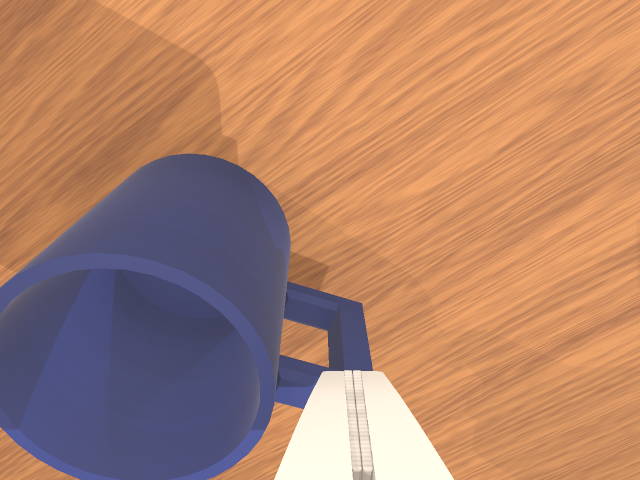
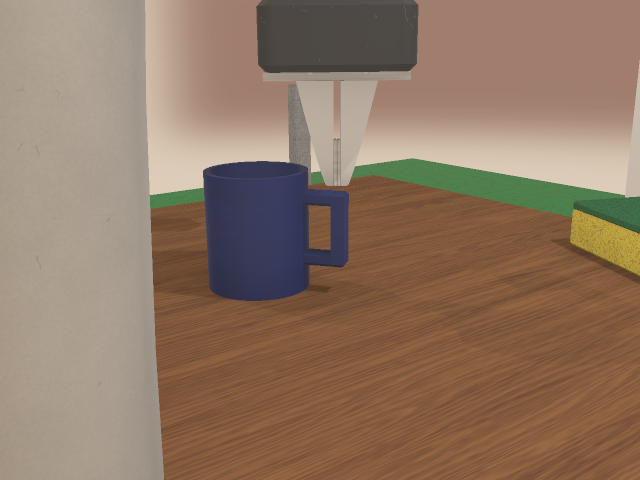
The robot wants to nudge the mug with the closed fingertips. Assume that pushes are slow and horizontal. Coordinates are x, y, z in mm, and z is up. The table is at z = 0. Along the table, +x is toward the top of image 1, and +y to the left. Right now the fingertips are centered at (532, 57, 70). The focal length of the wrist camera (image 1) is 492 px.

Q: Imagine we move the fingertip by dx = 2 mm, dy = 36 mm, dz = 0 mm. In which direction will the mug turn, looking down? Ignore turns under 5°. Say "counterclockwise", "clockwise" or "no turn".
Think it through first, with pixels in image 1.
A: The push goes from (351, 376) to (211, 370).
In image 1, it goes mostly left.
The center of mass is at (195, 294). Projected to the push's height, it's at (165, 365).
The push's line passes through the center of mass.
Pushing left, through the center of mass, slides it with almost no turn.
Answer: no turn

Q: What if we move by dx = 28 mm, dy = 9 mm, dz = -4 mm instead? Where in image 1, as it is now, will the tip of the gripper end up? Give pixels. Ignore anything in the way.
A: (318, 273)

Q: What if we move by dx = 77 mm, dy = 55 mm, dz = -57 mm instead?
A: (160, 45)

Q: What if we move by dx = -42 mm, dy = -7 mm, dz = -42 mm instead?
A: (359, 391)

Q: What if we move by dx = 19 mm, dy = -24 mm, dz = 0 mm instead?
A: (450, 313)

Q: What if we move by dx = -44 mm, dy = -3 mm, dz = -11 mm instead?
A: (354, 465)

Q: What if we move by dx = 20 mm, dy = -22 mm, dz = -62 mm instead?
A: (403, 215)
